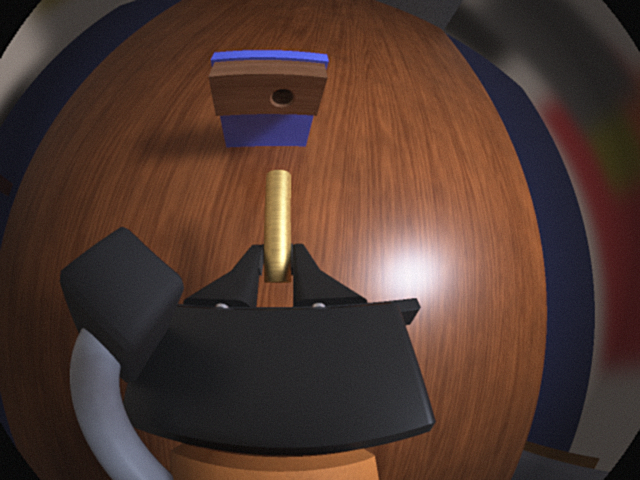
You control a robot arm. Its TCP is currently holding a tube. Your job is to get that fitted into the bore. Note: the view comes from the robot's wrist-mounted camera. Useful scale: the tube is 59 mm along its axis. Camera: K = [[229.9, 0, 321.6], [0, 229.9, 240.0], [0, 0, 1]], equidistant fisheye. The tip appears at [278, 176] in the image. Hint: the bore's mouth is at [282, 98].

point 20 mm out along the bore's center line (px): [282, 116]
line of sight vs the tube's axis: 61°
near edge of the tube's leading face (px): [278, 169]
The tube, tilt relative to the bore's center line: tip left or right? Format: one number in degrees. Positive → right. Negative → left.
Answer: +3
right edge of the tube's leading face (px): [290, 176]
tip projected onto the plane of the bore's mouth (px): [278, 100]
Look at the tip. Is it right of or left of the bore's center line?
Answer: left
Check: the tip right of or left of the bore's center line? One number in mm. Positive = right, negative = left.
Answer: -2.9
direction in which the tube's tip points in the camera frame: [-0.04, -0.98, 0.21]
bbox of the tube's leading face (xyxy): [266, 169, 290, 181]
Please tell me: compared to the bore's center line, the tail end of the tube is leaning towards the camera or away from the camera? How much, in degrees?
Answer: away, 3°
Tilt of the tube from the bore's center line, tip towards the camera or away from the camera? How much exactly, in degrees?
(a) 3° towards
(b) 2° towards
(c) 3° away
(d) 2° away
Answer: a
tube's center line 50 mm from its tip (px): [277, 264]
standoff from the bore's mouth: 67.8 mm
